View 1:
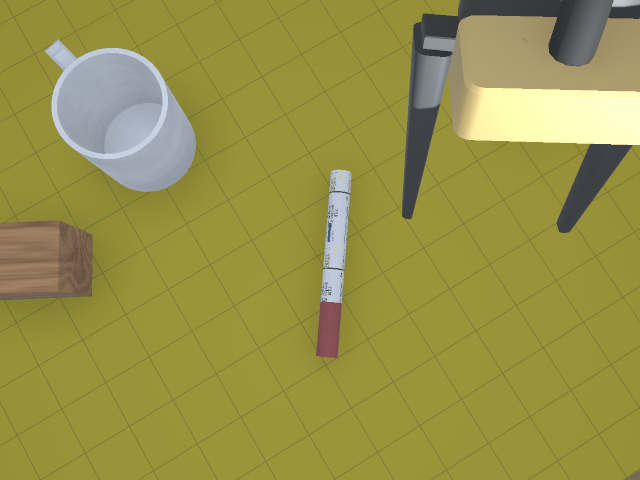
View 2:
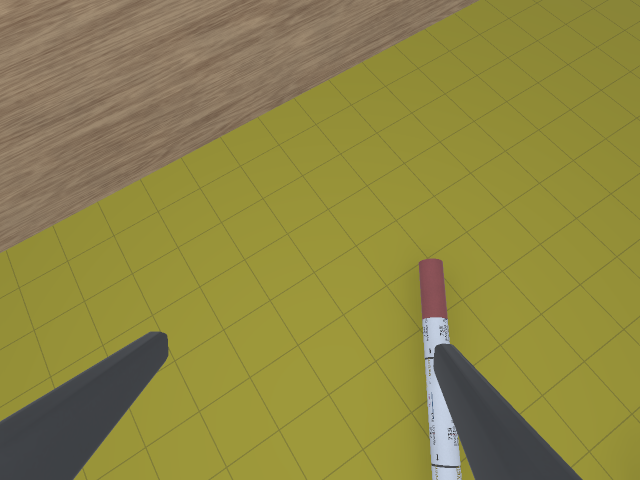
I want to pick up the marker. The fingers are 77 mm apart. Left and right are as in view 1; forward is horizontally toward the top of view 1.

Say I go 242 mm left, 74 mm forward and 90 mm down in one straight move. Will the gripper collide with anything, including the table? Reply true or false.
true
